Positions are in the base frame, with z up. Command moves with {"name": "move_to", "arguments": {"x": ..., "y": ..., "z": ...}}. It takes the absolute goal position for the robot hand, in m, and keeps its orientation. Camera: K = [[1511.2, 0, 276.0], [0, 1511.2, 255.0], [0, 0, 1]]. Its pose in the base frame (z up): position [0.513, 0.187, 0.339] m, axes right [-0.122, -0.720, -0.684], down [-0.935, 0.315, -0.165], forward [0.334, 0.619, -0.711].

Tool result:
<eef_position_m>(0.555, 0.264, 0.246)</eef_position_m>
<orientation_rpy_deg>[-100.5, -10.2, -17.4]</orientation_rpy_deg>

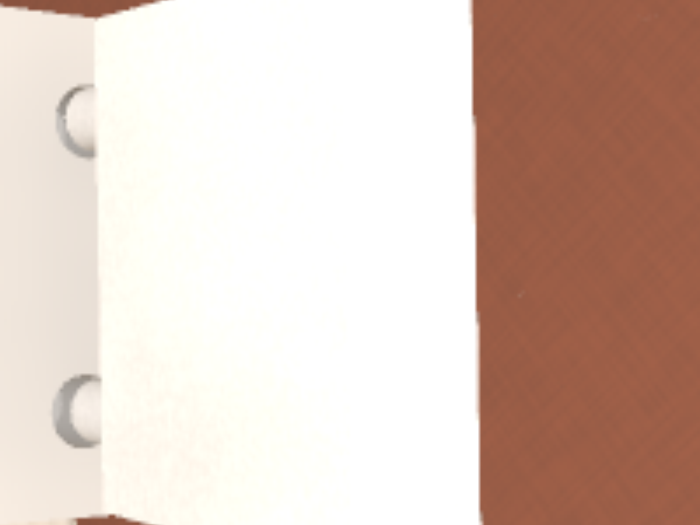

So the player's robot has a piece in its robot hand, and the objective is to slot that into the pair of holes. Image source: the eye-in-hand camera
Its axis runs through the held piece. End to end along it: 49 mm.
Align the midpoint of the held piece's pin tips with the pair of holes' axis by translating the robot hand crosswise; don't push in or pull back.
{"name": "move_to", "arguments": {"x": 0.555, "y": 0.264, "z": 0.246}}
